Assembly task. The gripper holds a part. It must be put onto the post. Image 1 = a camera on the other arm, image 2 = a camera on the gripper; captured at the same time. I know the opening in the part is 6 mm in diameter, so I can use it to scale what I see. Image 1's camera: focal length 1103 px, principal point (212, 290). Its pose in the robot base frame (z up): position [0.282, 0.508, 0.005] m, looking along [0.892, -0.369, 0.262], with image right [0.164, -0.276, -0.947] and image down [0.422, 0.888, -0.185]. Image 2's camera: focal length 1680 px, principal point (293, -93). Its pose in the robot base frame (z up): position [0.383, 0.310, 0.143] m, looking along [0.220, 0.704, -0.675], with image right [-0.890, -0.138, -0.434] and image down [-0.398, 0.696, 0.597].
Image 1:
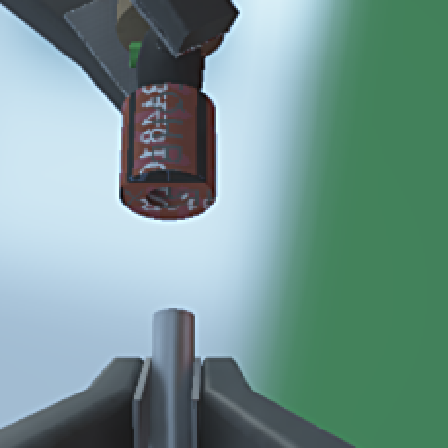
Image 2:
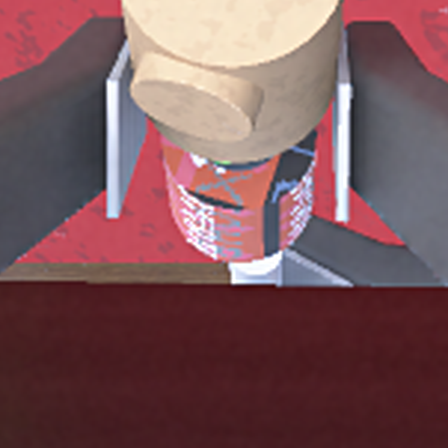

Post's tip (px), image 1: (173, 316)
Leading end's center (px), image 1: (167, 198)
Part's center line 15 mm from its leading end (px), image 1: (169, 108)
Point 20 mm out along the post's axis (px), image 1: (175, 184)
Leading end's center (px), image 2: (241, 194)
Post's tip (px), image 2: (255, 249)
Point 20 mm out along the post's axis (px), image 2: (254, 179)
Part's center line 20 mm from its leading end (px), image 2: (238, 109)
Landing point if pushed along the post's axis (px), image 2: (244, 256)
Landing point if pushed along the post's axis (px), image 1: (165, 319)
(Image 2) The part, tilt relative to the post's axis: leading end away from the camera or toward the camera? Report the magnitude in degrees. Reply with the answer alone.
0°
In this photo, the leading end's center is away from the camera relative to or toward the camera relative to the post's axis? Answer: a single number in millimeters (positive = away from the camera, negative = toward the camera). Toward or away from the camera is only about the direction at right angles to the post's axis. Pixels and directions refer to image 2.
-1
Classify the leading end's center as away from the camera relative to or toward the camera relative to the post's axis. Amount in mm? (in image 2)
Toward, 1 mm
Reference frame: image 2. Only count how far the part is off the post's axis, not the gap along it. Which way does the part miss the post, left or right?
left
